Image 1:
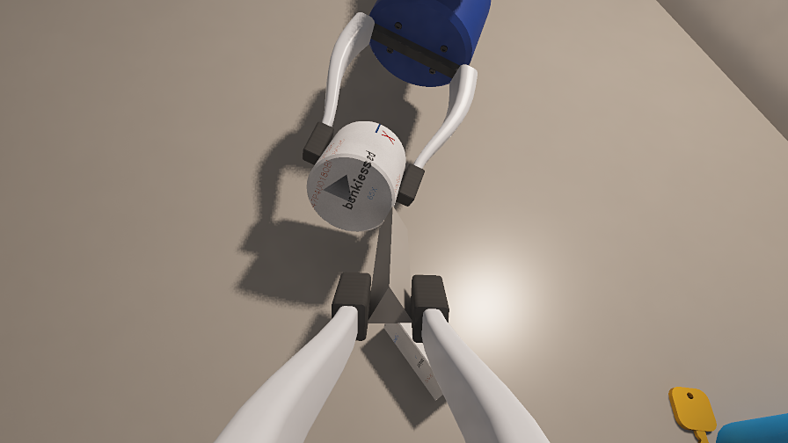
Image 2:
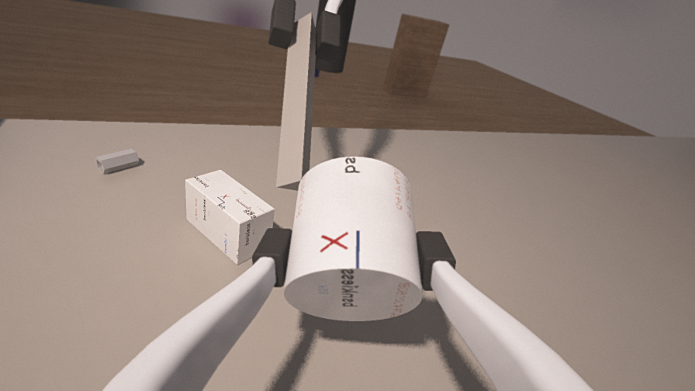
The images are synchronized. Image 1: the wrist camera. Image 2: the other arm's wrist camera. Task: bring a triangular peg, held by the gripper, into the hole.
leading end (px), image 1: (393, 221)
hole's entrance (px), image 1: (340, 189)
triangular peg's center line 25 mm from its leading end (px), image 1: (392, 237)
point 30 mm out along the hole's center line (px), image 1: (324, 220)
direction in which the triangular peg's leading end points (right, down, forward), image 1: [0.01, -0.31, 0.95]
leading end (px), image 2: (295, 186)
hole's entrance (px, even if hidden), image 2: (368, 190)
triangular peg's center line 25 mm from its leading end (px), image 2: (298, 137)
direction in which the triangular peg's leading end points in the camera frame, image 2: [-0.01, 0.94, -0.33]
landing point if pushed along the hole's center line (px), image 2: (294, 193)
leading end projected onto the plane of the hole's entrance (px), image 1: (394, 217)
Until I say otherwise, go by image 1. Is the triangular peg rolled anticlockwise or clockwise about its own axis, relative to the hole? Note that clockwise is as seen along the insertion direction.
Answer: anticlockwise
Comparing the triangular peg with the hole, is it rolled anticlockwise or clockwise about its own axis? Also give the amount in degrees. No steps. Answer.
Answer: anticlockwise, 25.4°
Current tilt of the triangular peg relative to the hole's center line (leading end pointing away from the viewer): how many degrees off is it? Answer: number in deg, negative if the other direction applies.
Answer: 18.0
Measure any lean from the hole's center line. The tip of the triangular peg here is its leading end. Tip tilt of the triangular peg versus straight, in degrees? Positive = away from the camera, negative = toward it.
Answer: +18.0°
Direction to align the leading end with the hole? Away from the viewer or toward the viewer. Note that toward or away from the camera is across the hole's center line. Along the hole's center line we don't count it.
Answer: toward
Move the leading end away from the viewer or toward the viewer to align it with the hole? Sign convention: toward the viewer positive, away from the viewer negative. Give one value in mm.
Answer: 4.7
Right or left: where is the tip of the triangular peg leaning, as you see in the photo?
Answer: left
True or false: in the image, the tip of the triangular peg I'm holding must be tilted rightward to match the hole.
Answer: True
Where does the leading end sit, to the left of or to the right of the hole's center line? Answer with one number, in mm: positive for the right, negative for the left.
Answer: 32.5
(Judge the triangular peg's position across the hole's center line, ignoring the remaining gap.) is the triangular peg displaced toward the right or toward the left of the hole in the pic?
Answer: toward the right
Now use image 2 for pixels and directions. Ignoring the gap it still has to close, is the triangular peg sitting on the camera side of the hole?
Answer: No
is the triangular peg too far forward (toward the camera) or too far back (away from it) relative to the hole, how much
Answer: too far back, 5.5 mm
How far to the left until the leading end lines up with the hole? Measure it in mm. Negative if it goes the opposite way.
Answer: -32.4
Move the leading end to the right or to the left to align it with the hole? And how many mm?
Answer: right, 32.4 mm
